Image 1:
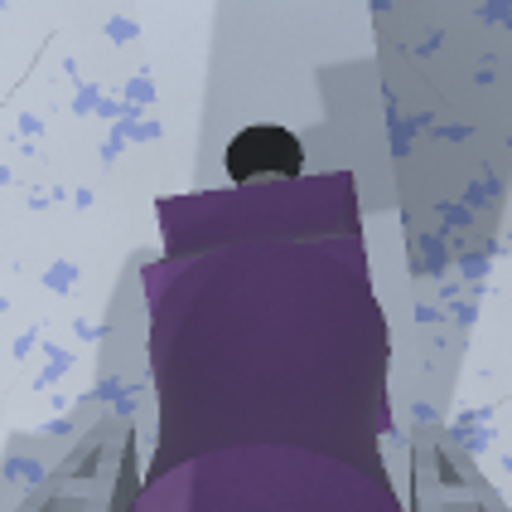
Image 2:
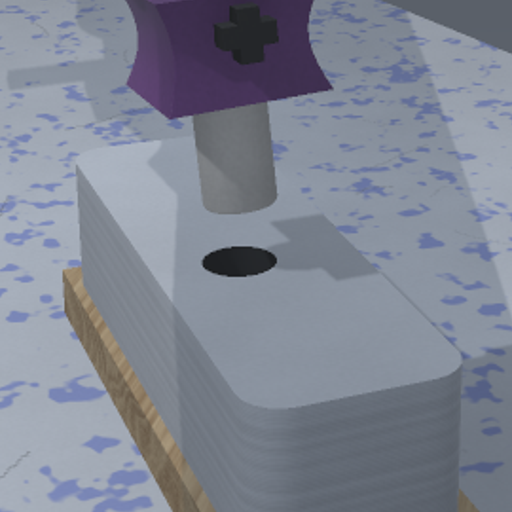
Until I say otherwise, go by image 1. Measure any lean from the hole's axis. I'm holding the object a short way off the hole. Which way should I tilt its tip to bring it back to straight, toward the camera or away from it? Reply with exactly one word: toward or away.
toward
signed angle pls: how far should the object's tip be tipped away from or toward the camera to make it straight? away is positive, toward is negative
-5.2°
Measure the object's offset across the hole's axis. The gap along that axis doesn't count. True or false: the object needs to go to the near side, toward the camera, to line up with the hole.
True
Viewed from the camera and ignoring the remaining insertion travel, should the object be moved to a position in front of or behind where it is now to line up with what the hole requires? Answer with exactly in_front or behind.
in_front
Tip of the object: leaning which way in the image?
Right
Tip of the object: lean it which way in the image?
Left
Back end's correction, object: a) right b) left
a
